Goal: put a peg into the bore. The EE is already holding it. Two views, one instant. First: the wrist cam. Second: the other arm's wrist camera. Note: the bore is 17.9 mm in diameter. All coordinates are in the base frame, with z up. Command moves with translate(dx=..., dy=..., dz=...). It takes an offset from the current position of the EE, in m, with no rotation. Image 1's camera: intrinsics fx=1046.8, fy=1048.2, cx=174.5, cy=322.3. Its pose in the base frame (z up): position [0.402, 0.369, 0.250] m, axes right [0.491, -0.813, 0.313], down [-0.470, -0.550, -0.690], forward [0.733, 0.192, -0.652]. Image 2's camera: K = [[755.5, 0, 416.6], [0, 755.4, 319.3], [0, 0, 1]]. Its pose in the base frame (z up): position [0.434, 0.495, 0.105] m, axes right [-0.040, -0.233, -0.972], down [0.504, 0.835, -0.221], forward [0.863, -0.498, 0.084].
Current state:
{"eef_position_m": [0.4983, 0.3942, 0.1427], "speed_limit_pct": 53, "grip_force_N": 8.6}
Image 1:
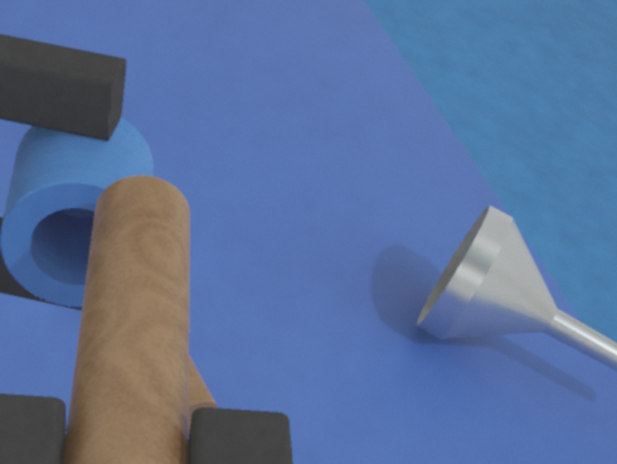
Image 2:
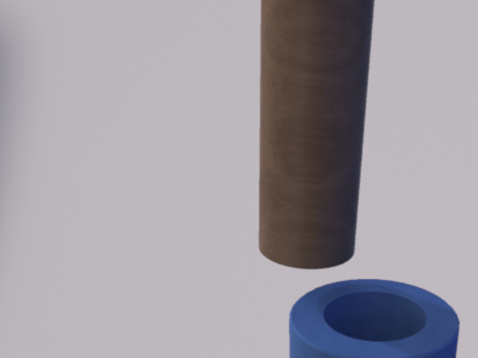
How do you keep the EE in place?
translate(dx=0.0000, dy=0.0000, dz=0.0000)
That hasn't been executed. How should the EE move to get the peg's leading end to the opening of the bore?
translate(dx=0.0005, dy=0.0103, dz=-0.0155)
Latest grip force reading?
8.6 N
